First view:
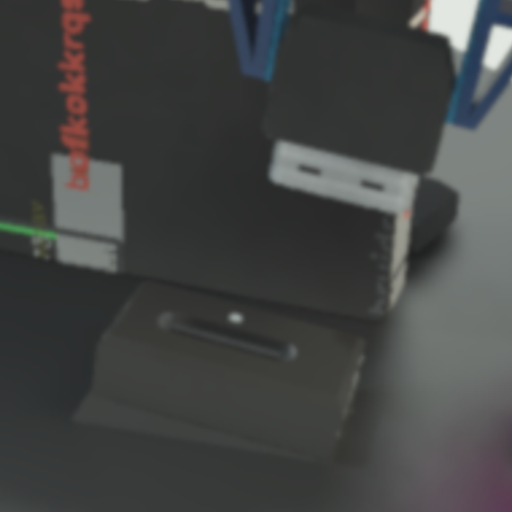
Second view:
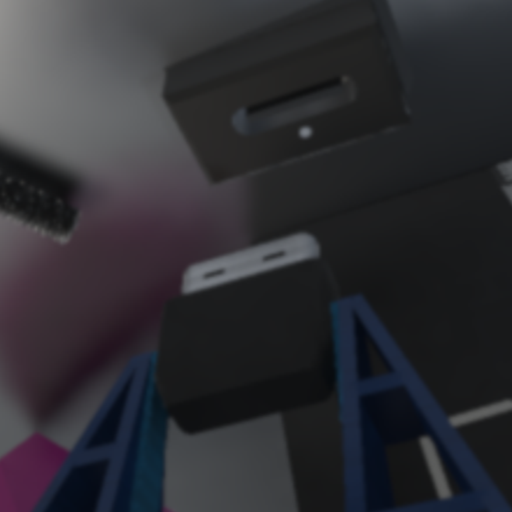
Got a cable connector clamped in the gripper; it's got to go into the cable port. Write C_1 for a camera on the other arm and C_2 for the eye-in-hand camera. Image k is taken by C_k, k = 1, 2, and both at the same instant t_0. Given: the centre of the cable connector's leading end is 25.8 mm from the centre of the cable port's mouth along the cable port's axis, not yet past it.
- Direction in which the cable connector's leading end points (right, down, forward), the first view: [-0.17, 0.85, 0.50]
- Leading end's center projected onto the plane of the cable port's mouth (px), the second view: (252, 167)

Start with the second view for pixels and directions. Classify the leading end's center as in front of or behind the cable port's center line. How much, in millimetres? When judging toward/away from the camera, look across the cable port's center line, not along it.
13.7 mm behind

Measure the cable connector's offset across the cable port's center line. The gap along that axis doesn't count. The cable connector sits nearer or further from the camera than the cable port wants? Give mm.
Further, 13.7 mm.
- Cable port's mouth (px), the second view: (294, 106)
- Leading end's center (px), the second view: (250, 261)
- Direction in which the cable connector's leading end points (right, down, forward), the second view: [0.00, -0.55, 0.83]
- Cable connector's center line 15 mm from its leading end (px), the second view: (249, 330)
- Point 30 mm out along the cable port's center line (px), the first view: (255, 172)
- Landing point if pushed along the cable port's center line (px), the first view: (309, 326)
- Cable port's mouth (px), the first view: (226, 336)
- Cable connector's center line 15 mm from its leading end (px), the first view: (358, 105)

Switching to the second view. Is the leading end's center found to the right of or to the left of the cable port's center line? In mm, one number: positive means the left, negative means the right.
8.0

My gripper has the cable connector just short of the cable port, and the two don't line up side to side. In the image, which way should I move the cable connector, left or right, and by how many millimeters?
Right, 8.0 mm
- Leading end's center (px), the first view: (339, 192)
